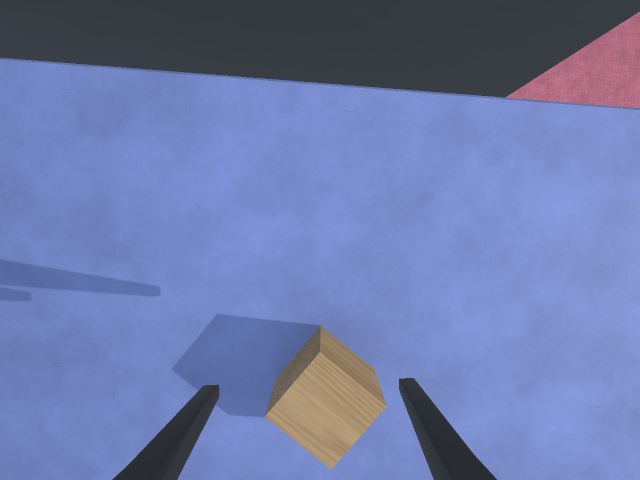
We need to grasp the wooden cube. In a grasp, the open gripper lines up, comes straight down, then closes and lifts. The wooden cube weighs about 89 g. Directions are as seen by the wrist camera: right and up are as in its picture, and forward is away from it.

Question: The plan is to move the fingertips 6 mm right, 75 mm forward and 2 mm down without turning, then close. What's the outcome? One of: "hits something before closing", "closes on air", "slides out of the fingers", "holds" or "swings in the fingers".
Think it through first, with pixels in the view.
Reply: Open fingertips: (259, 346) and (383, 341)
Their height above the table: 32 mm
Way in: clear.
The fingers overlap it by 21 mm from their tips.
They meet a corner or a slope.
That's too steep for friction to hold.
Answer: slides out of the fingers
